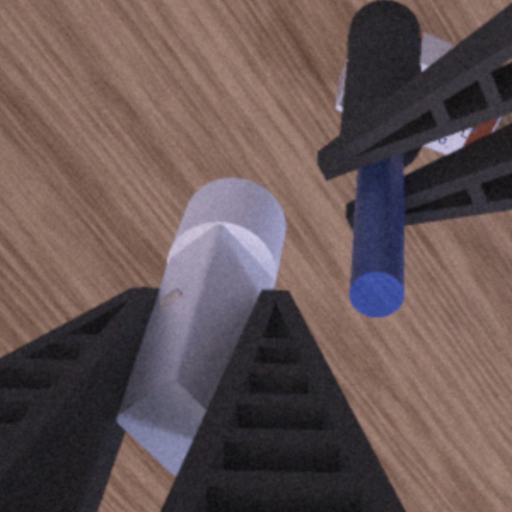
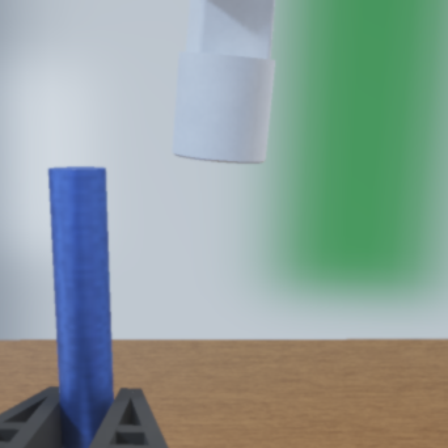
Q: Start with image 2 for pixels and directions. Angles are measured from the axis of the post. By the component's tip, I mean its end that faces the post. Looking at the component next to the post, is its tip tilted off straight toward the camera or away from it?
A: Its tip is tilted off away from the camera.
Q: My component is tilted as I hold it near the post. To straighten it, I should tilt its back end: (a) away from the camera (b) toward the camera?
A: a
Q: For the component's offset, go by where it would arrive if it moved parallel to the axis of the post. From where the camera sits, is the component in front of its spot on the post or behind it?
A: behind
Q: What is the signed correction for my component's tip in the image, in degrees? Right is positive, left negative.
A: 5°
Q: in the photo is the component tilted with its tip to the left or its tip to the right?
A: left
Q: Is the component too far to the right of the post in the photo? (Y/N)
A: Y
